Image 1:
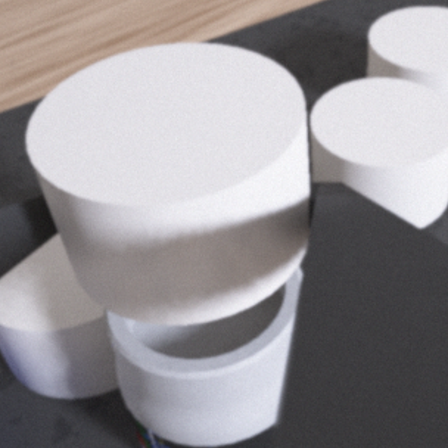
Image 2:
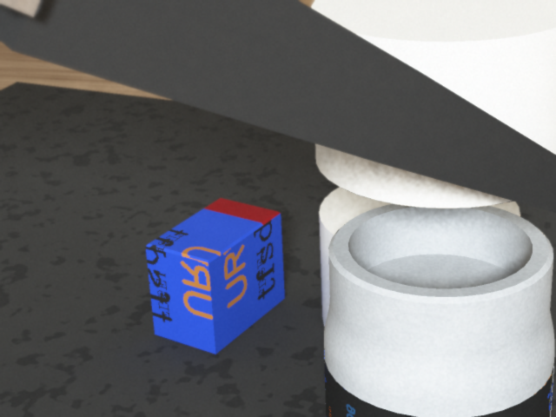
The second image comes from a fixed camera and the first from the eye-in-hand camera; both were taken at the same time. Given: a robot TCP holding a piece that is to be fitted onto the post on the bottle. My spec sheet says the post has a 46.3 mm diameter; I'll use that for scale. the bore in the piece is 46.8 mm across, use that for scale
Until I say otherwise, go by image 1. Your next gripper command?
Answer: It's lined up and straight, so slide it straight on.
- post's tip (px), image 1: (204, 290)
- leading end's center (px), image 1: (193, 230)
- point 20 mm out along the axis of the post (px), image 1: (192, 229)
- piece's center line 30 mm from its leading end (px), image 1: (170, 117)
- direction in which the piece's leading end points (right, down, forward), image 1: [0.01, 0.76, 0.66]
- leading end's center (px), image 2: (441, 156)
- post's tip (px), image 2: (439, 244)
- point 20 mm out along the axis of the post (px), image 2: (441, 155)
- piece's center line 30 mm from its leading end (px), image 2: (444, 9)
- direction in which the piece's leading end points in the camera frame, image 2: [0.04, 0.91, 0.42]
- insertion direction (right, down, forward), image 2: [0.04, 0.90, 0.42]
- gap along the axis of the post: 19.7 mm
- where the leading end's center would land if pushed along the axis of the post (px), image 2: (440, 243)
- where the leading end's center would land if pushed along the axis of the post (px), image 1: (204, 289)
